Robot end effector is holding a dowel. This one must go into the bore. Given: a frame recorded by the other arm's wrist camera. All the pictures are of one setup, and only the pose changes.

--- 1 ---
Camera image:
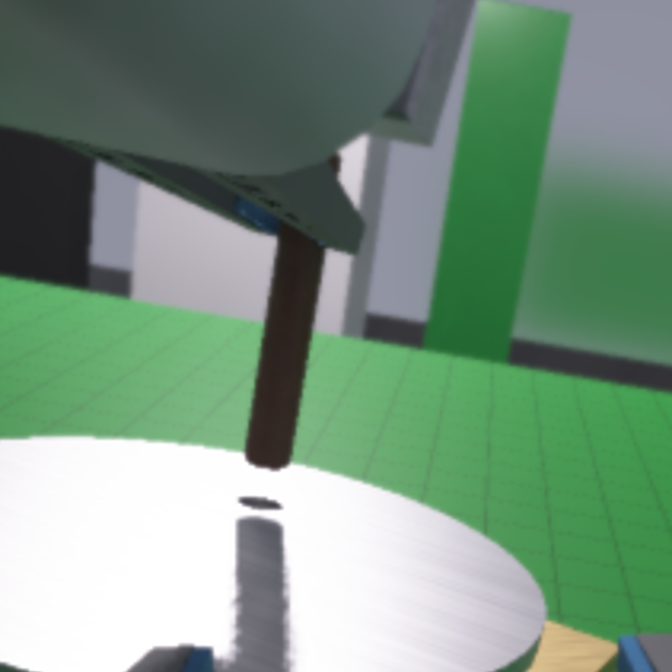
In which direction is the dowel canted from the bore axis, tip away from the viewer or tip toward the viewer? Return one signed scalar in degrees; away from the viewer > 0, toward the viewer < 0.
0.0

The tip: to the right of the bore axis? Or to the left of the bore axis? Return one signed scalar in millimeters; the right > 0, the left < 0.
0

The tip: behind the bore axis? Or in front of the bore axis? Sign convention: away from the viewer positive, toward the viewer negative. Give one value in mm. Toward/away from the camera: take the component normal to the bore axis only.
0
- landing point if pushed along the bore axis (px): x=259, y=503

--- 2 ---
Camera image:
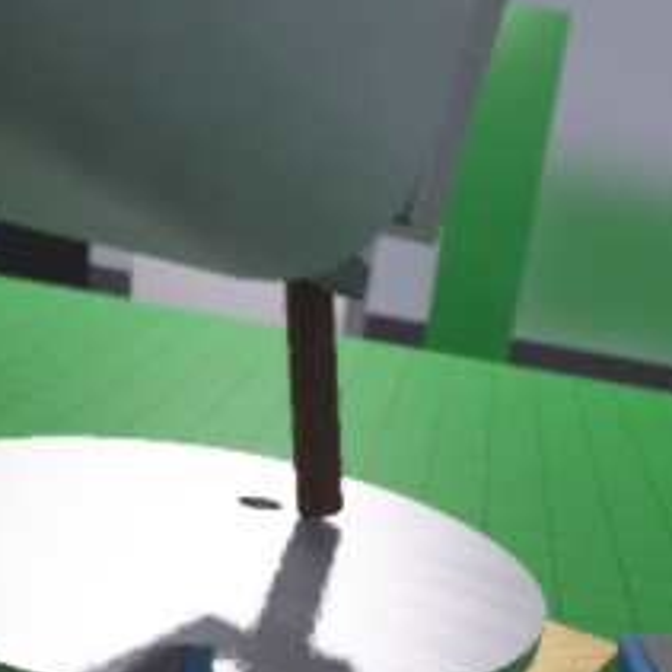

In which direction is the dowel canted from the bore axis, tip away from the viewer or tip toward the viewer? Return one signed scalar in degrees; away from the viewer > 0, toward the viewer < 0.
-7.3

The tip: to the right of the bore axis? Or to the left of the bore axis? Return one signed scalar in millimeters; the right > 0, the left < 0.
+11

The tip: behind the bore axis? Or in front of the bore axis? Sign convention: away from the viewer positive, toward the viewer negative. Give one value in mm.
-5
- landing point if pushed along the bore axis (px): x=318, y=521
